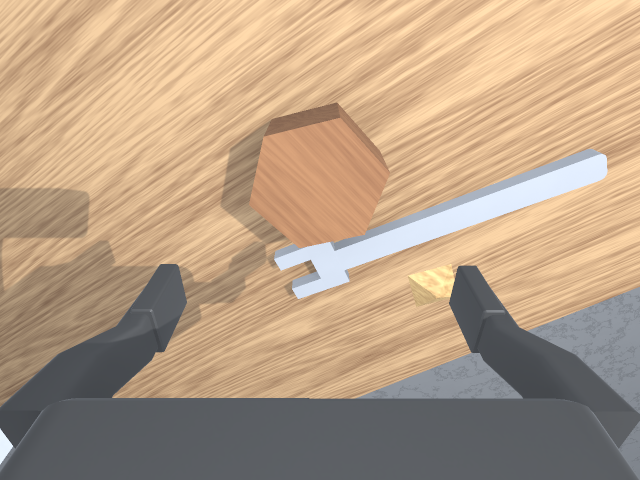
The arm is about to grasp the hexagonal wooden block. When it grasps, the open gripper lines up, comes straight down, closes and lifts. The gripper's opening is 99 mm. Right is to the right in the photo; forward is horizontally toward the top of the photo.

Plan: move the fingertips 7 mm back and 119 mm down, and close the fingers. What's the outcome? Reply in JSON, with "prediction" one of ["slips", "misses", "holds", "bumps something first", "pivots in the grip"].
{"prediction": "holds"}
